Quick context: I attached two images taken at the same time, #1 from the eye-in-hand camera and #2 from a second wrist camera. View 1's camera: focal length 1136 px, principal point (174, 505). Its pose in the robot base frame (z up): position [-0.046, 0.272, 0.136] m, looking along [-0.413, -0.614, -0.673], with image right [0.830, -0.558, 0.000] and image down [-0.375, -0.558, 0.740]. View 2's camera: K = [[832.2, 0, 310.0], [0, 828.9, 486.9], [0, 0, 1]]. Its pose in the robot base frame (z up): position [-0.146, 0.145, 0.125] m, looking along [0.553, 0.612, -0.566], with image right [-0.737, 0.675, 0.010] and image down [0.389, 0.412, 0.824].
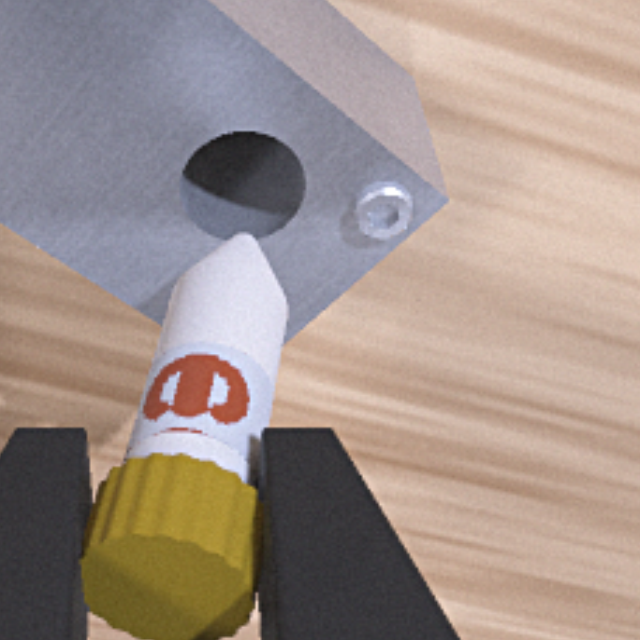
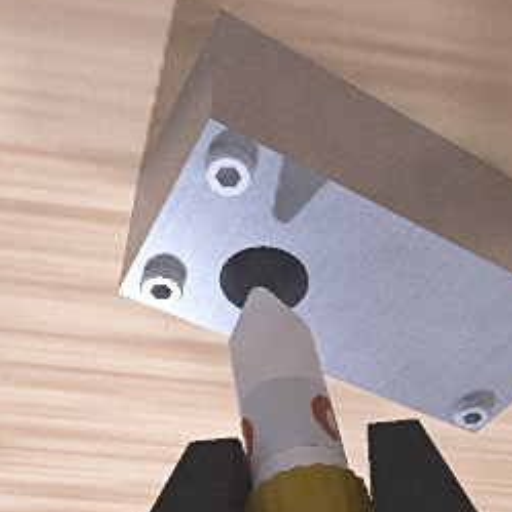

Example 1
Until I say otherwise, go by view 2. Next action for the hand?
Swing the held vial's tail end 9.6° to the left and 3.7° away from the viewer, pivoting on its tip. Move the held vial 0.7 mm to the right and 3.1 mm away from the viewer. Then guide it straight in.
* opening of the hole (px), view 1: (242, 188)
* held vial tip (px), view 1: (243, 244)
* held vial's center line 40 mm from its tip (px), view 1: (182, 508)
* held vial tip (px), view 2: (259, 295)
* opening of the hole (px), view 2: (264, 282)
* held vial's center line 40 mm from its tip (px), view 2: (305, 500)
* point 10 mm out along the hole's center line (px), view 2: (262, 326)
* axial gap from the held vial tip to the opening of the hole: 6.4 mm
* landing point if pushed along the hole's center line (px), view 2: (260, 266)
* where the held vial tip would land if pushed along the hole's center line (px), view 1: (241, 212)
